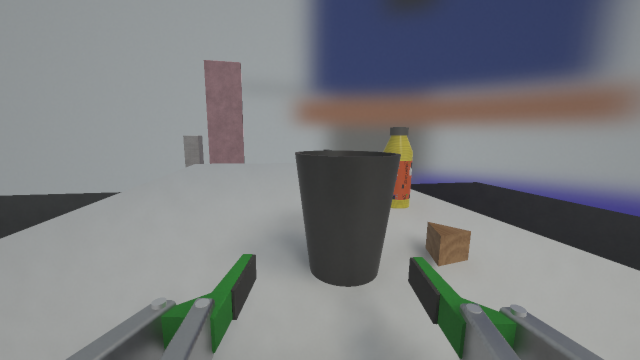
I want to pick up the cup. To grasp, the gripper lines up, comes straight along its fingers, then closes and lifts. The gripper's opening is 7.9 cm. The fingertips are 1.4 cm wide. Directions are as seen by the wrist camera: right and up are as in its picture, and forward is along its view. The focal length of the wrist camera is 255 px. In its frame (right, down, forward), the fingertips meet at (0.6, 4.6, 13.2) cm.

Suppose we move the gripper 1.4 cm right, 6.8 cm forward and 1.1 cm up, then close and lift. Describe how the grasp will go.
It slips out as the fingers close.
